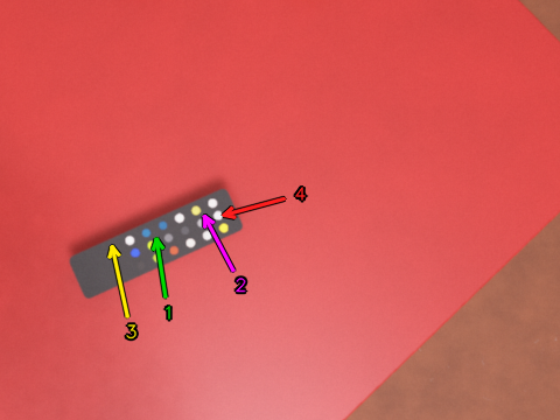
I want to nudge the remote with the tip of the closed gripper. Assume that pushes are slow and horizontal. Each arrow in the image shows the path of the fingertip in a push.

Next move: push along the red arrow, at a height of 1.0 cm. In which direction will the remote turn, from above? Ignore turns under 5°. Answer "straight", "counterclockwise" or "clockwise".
straight
